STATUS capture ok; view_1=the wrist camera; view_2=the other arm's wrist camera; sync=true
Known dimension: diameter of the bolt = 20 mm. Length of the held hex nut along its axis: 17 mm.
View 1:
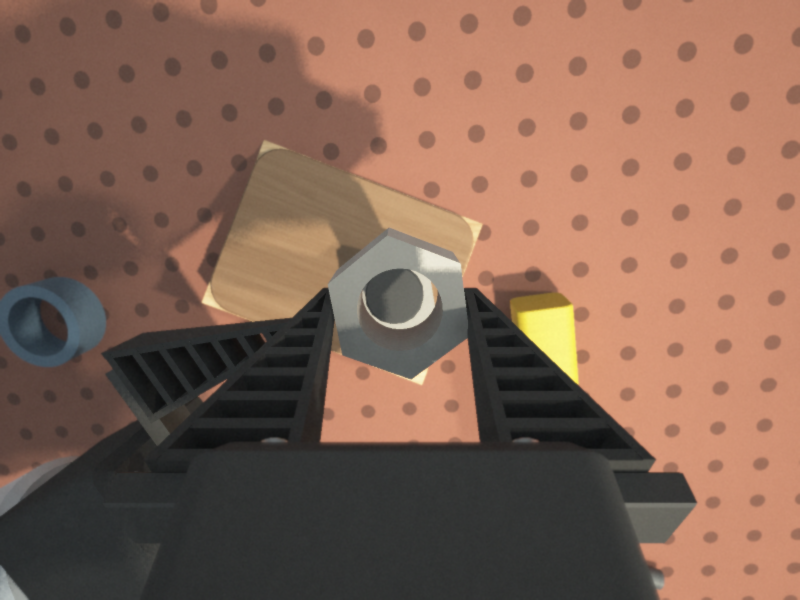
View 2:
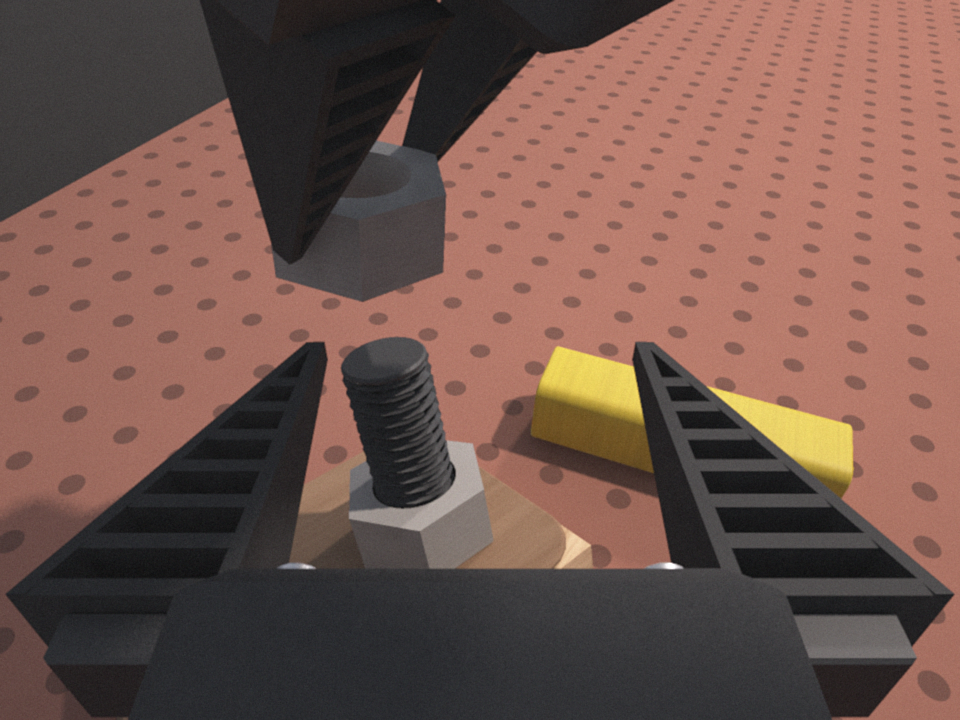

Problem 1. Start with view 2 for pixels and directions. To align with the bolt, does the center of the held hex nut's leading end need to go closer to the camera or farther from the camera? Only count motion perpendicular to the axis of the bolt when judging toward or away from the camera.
Closer
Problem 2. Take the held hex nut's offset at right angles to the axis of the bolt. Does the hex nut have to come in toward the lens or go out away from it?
in
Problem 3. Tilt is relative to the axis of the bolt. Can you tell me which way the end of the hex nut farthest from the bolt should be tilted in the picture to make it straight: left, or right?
Left
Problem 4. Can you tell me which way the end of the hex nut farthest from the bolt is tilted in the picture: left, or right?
Right
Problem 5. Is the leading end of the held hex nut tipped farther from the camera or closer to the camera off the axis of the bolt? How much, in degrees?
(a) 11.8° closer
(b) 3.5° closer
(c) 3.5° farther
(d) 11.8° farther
d
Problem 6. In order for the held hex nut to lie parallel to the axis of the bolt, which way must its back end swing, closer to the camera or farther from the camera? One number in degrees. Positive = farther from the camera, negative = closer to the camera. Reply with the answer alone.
11.8
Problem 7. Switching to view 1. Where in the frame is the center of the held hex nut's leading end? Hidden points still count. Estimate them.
(399, 293)
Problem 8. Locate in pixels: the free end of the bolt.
(394, 294)
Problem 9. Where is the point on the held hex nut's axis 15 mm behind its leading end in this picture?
(399, 308)
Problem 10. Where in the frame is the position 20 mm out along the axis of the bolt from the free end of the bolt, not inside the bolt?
(395, 294)
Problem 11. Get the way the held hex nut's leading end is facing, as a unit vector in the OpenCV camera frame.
[0.00, -0.26, 0.97]
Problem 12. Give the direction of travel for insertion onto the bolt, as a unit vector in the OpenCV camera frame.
[-0.03, 0.00, 1.00]
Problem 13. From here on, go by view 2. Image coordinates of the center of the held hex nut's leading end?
(359, 251)
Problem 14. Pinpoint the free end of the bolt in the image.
(383, 356)
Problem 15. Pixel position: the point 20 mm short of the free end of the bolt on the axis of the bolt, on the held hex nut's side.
(361, 273)
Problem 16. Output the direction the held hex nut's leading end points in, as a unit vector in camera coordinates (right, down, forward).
[-0.07, 0.77, 0.63]
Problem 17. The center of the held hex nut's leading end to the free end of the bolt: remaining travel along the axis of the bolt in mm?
24.3 mm
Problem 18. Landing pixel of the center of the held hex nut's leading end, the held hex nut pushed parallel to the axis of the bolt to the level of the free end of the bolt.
(385, 354)
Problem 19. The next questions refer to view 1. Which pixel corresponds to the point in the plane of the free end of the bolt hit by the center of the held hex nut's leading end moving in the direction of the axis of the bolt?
(397, 294)
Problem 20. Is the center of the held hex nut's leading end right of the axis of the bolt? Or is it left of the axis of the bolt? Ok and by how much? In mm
Right, 1.1 mm
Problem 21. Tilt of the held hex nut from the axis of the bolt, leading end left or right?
Right
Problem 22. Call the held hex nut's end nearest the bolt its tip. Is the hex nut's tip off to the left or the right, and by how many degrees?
The right, 1.5°
